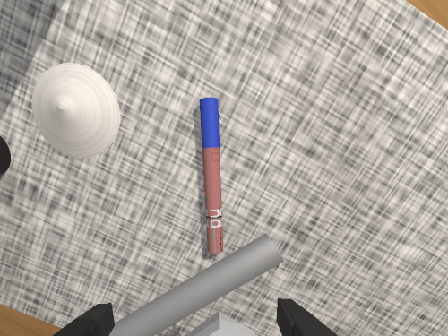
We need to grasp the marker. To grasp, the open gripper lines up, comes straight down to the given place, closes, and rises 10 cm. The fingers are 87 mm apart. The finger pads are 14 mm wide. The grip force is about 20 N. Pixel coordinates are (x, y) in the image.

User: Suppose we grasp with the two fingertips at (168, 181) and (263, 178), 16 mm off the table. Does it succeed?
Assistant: No
